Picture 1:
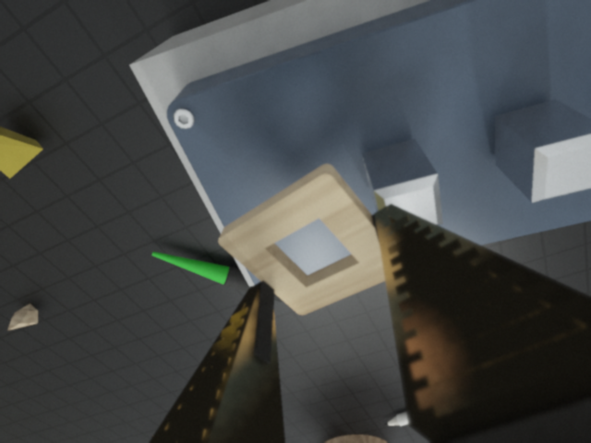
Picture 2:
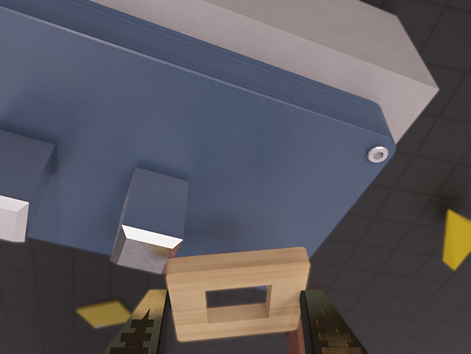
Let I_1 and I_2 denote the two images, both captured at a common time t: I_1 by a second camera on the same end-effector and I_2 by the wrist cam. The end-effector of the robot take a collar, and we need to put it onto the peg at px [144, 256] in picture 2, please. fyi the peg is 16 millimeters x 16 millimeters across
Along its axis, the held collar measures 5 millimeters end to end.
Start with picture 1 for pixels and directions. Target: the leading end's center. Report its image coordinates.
(313, 243)

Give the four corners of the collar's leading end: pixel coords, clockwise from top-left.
(220, 229), (328, 160), (407, 257), (302, 303)

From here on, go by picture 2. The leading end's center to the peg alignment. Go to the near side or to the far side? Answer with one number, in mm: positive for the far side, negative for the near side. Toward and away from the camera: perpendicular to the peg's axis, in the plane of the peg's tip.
-7.0

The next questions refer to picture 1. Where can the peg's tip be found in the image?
(411, 211)

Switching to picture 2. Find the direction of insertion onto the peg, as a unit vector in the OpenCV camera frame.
[0.00, -0.68, 0.73]

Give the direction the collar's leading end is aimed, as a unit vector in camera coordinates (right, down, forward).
[-0.11, -0.70, 0.70]

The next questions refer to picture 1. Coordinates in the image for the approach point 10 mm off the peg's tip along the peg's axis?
(422, 235)

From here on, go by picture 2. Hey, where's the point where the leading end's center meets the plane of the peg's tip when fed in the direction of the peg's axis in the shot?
(236, 278)

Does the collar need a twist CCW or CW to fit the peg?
It needs a 21° twist CW.

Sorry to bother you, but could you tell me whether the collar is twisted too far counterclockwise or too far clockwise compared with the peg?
Counterclockwise

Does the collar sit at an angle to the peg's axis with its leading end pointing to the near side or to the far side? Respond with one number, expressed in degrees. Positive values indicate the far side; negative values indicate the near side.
-1

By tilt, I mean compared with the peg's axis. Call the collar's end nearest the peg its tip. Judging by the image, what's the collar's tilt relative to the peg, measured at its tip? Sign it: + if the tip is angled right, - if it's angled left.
-6°

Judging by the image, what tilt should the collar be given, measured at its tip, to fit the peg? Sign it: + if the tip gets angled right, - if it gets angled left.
6°

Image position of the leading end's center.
(236, 289)

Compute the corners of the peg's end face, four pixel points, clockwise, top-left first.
(126, 237), (172, 248), (160, 273), (117, 264)

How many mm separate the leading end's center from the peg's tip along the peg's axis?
3.6 mm

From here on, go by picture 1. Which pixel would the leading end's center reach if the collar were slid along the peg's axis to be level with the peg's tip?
(312, 235)

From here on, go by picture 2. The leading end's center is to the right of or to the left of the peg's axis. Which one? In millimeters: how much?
Right, 25.5 mm

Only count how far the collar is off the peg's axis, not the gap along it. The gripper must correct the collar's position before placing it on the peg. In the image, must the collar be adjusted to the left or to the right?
To the left

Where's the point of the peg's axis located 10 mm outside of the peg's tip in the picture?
(138, 289)
